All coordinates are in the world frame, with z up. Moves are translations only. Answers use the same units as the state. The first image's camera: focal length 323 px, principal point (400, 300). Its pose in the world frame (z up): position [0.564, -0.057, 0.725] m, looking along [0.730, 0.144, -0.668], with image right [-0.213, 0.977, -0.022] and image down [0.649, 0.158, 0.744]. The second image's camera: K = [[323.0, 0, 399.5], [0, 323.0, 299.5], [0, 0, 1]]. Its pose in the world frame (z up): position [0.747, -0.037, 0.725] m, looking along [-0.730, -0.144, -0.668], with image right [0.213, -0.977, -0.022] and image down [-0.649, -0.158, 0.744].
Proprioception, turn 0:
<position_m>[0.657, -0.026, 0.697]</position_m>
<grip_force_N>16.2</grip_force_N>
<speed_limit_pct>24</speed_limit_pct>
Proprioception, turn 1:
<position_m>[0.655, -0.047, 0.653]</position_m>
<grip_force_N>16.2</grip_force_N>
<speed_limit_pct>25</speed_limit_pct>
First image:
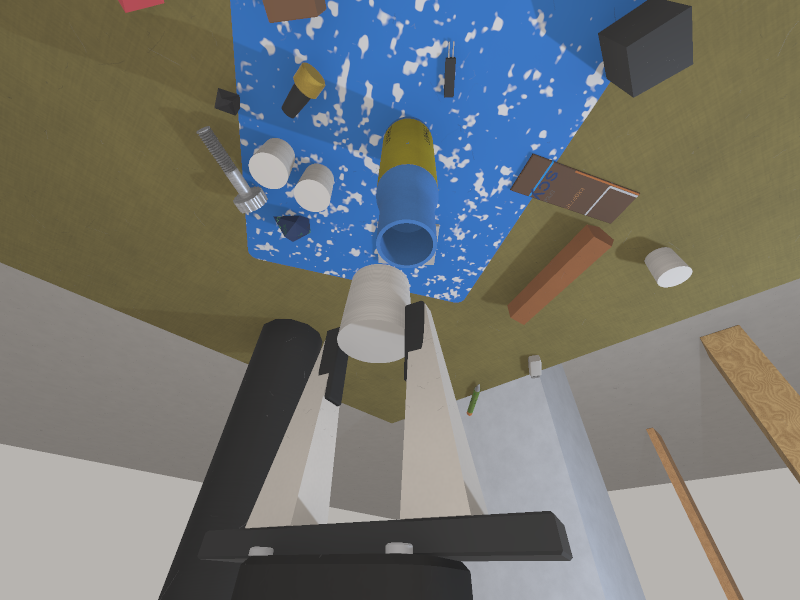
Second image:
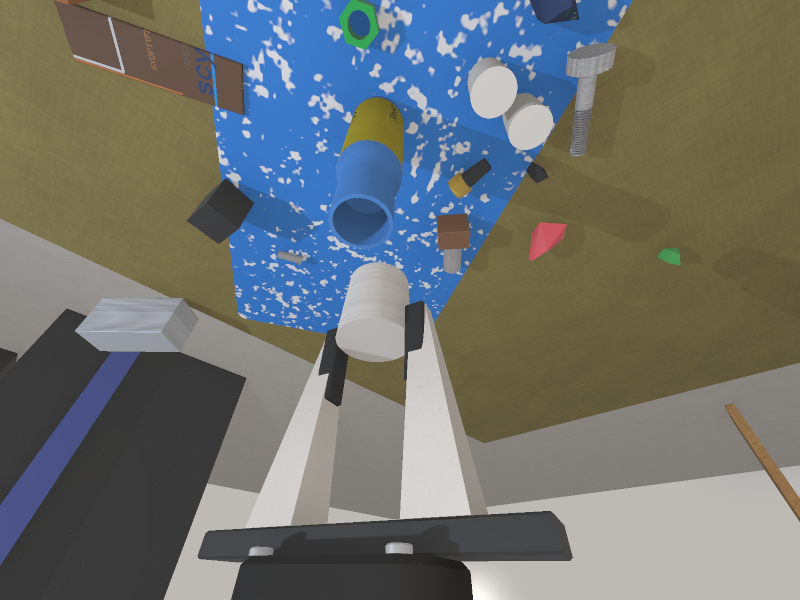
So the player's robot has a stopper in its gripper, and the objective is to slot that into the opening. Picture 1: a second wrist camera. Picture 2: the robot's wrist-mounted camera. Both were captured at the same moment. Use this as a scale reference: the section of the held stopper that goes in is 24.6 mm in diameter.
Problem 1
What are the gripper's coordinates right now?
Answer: [0.655, -0.047, 0.653]
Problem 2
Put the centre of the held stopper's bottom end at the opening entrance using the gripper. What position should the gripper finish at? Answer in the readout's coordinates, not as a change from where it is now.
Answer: [0.658, -0.036, 0.620]
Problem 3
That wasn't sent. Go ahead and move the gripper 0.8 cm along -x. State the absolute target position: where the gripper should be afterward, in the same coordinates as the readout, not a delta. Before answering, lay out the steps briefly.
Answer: Now at [0.655, -0.047, 0.653]
Move by [-0.008, 0.000, 0.000]
x: 0.655 - 0.008 = 0.647
y: -0.047 + 0.000 = -0.047
z: 0.653 + 0.000 = 0.653
Final answer: [0.647, -0.047, 0.653]
